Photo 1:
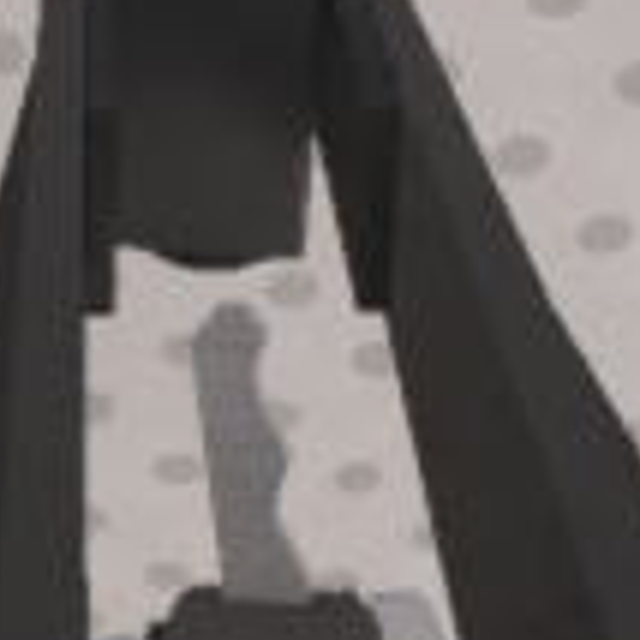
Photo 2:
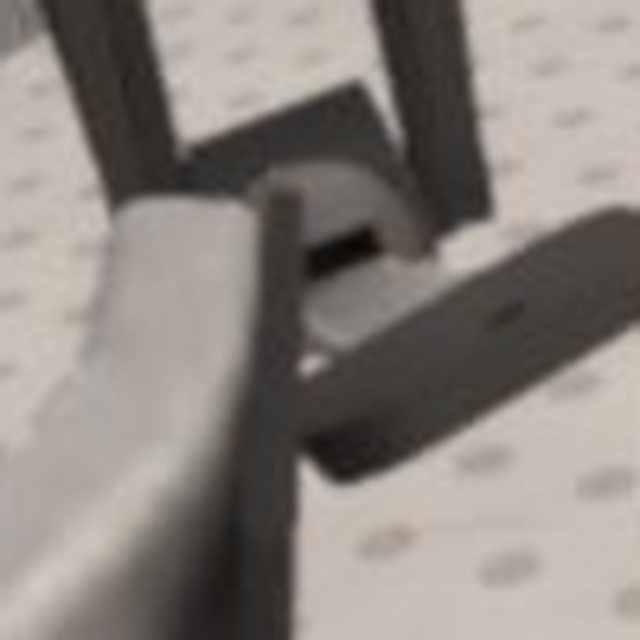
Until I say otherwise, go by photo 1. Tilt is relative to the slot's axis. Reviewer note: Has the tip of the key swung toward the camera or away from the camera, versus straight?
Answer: The tip has swung 8° away from the camera.
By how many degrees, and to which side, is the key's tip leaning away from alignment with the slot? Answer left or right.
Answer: 7 degrees, left
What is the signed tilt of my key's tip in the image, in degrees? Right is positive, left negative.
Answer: -7°
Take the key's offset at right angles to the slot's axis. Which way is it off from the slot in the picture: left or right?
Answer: Right
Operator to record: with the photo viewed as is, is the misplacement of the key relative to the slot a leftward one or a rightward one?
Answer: Rightward
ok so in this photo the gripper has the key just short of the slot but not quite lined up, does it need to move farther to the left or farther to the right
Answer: farther to the left
